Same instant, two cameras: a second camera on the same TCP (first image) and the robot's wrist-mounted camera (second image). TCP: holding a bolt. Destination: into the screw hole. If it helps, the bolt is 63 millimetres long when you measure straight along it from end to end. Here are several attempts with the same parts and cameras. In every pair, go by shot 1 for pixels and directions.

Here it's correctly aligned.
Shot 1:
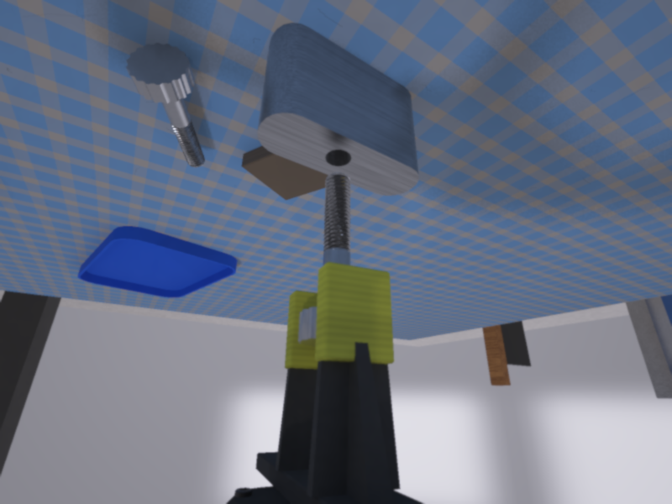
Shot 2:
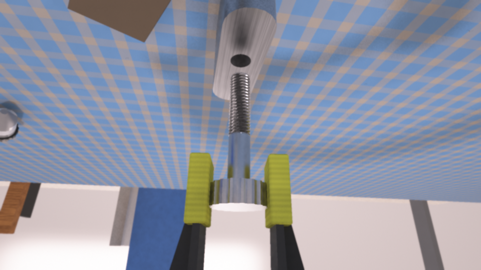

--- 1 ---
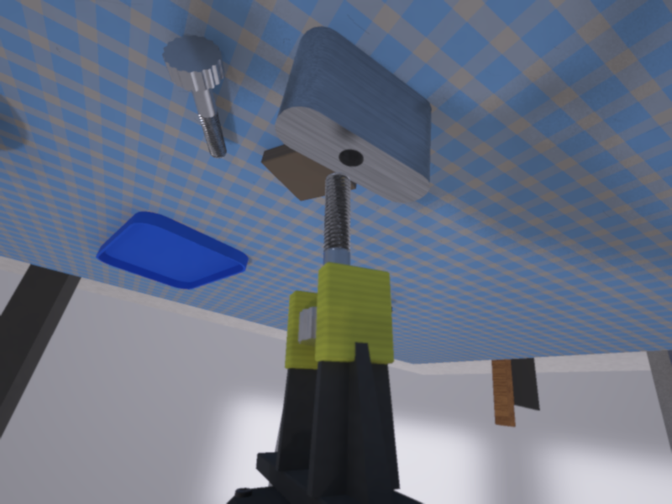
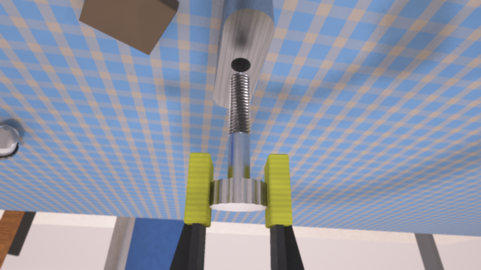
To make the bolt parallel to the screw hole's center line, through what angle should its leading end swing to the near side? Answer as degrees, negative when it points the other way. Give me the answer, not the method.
-2

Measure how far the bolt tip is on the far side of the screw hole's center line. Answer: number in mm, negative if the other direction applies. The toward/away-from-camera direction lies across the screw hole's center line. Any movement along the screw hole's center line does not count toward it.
-1.3

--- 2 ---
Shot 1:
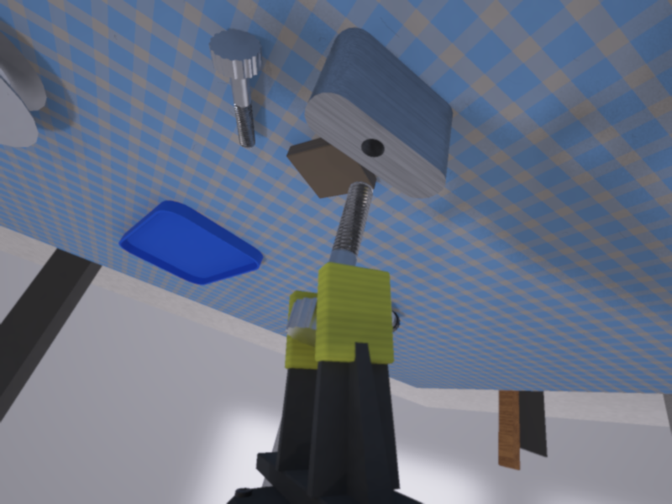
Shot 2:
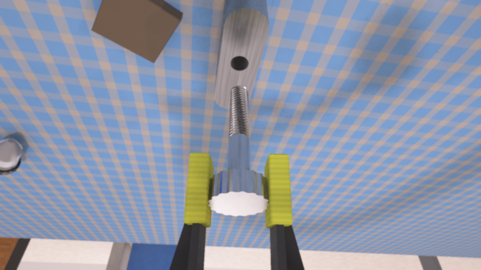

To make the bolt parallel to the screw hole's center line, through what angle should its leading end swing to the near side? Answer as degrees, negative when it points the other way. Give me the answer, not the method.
0

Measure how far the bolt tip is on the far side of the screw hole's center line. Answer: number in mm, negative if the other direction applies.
-0.1

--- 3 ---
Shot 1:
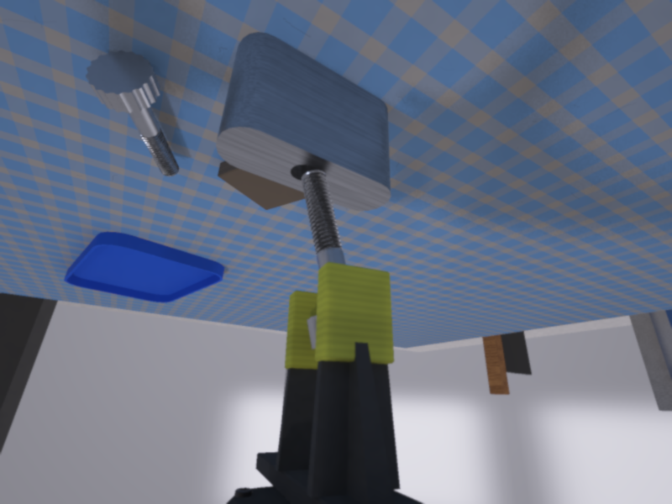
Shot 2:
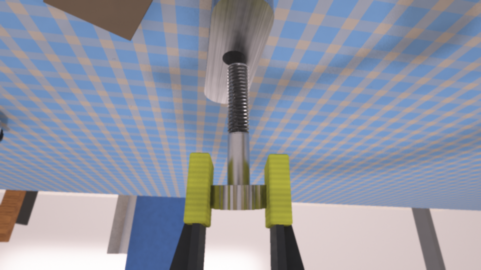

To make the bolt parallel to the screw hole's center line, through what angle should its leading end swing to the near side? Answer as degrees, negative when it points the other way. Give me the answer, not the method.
-3

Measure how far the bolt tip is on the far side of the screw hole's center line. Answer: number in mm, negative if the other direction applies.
-0.9

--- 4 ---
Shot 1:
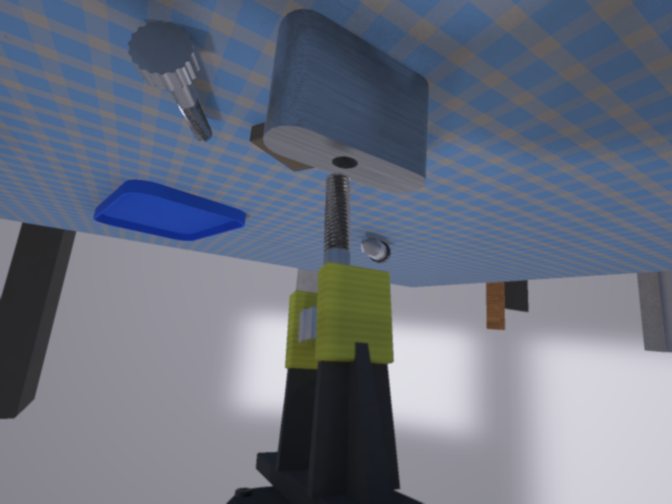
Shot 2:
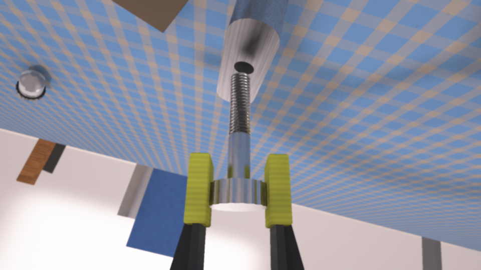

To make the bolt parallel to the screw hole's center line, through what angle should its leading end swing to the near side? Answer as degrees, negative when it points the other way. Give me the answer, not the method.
11

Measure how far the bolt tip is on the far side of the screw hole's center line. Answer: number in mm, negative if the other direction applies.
-0.7
